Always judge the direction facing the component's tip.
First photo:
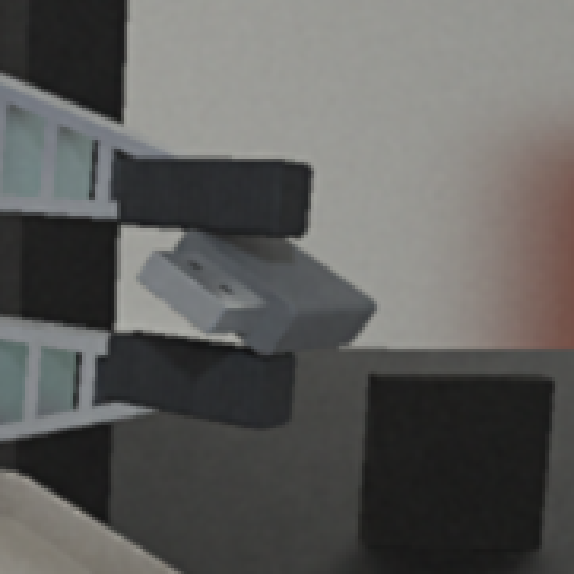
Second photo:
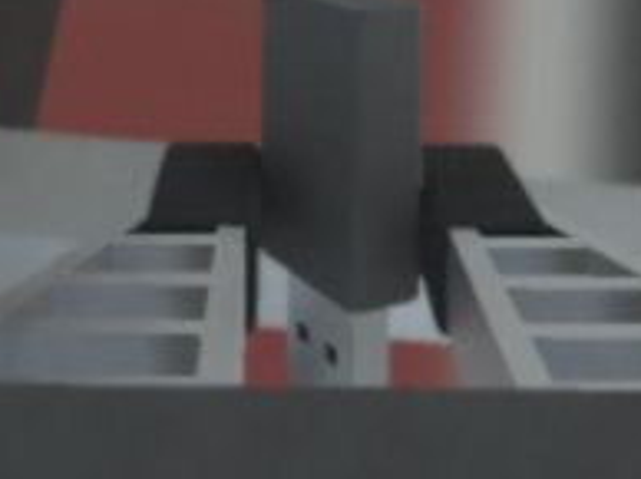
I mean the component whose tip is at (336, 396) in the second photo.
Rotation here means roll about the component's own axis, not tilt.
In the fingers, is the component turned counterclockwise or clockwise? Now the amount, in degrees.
29.7° clockwise
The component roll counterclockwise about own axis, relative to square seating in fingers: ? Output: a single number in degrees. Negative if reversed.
-29.7
